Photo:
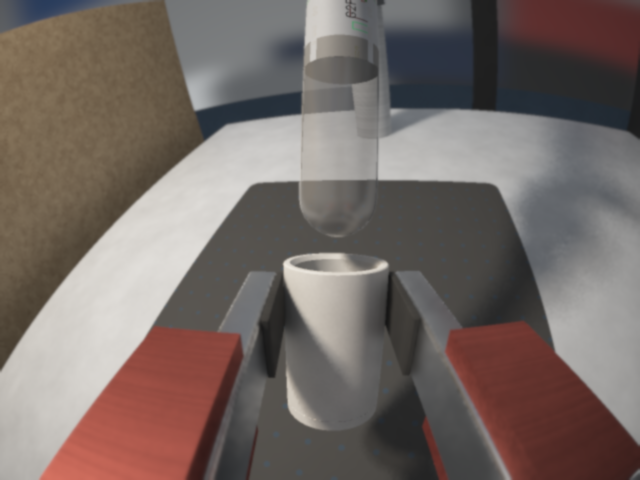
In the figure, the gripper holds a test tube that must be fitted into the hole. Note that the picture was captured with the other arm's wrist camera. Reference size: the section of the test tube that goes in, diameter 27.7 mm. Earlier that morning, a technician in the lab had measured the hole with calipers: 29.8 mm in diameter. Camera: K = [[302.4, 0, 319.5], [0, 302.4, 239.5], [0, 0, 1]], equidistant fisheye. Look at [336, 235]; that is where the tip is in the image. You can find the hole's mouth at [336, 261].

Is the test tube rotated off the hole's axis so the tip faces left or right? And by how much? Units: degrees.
left, 1.2°

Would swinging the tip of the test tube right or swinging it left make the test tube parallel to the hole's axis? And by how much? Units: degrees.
right, 1.2°

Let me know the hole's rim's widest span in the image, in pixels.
84 px

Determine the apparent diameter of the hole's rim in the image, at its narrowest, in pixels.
16 px

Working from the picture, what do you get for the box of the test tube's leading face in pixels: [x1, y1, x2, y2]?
[329, 234, 344, 236]

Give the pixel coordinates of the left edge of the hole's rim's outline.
[294, 261]

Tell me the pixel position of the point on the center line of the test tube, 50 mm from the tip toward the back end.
[340, 99]

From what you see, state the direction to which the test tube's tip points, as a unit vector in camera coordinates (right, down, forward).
[-0.03, 0.99, 0.16]

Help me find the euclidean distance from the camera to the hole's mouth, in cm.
10.8 cm

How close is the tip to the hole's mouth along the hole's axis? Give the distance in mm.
9.0 mm

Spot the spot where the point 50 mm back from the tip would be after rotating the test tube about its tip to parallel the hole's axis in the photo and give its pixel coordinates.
[337, 100]

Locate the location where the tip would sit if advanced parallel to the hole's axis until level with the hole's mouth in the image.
[336, 260]

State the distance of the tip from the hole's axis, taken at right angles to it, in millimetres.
2.9 mm
